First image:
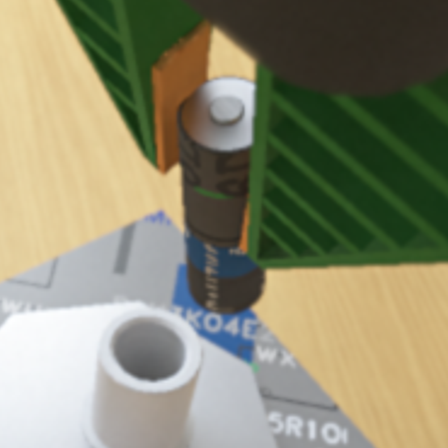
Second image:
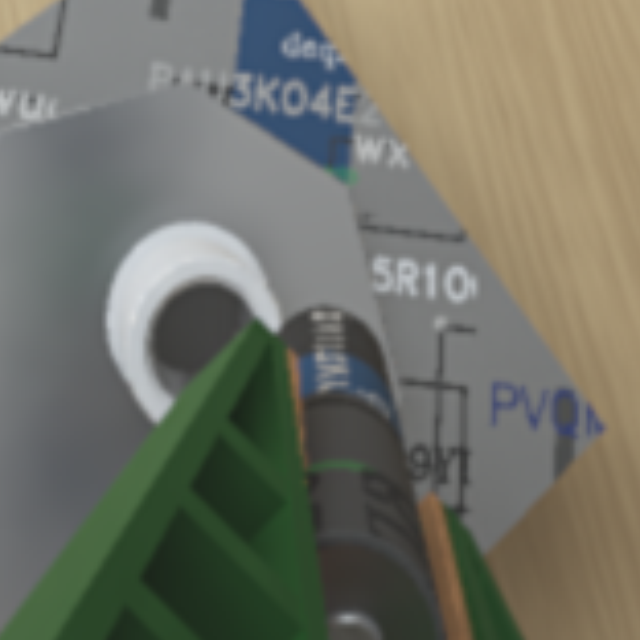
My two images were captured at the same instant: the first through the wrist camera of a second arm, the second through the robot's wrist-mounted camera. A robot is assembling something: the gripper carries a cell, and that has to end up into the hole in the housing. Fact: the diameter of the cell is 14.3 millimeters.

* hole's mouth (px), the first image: (150, 348)
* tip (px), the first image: (226, 281)
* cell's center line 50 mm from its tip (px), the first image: (226, 113)
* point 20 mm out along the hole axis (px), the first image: (161, 288)
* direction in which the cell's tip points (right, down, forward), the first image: [0.17, 0.48, 0.86]
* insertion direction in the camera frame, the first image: [-0.01, 0.61, 0.79]
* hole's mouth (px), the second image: (206, 346)
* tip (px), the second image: (325, 373)
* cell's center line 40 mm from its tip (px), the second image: (342, 568)
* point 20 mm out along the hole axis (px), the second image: (222, 378)
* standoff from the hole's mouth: 22.7 mm
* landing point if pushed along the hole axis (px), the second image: (293, 339)
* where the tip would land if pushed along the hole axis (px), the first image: (208, 351)

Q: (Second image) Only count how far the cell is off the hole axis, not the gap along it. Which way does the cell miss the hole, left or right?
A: right

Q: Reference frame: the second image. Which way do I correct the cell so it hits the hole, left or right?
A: left

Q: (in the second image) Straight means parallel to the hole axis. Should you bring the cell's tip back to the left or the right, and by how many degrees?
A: The left, 9°

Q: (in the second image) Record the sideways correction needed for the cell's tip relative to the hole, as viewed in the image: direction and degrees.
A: Left, 9°

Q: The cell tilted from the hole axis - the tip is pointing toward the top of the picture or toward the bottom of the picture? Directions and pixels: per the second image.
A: up

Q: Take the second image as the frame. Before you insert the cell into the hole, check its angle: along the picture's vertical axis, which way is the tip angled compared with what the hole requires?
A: Up
